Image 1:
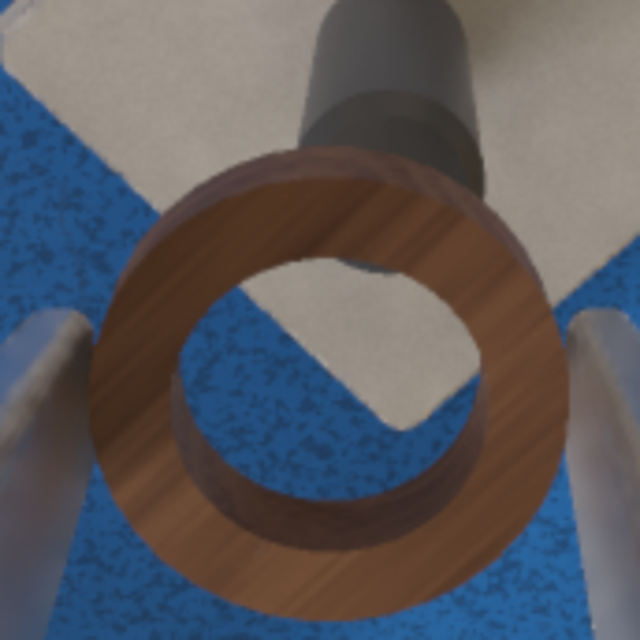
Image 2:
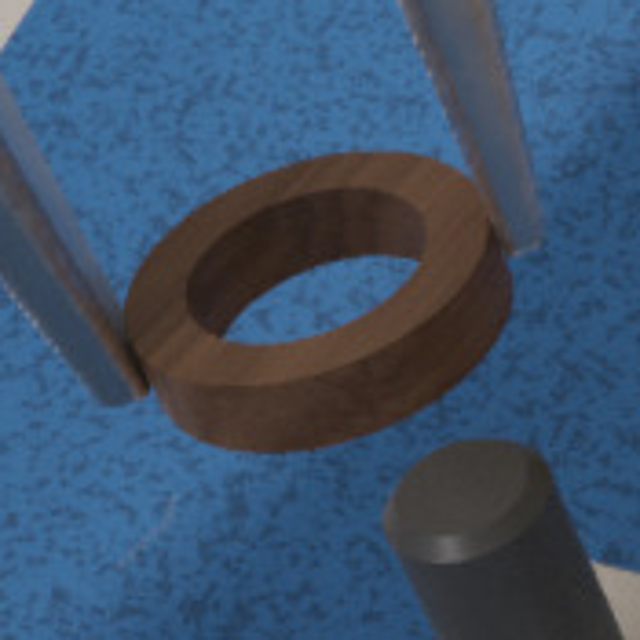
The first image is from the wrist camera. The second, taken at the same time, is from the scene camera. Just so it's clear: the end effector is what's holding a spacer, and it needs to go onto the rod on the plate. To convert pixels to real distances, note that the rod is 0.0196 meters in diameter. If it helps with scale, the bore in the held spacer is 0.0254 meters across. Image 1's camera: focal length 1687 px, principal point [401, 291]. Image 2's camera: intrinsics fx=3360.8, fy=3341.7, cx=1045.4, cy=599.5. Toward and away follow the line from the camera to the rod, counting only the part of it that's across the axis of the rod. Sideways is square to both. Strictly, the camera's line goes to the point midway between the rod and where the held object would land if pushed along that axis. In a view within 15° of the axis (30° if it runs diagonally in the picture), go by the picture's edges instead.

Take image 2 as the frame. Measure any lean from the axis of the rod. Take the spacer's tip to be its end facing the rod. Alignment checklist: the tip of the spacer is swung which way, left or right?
left
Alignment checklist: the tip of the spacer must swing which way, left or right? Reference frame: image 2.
right
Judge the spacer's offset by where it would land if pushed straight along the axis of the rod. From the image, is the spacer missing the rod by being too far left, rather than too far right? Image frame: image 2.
Yes
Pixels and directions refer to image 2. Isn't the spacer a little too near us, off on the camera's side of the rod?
Yes
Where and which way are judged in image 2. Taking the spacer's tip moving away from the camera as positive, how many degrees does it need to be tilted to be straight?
2.4°
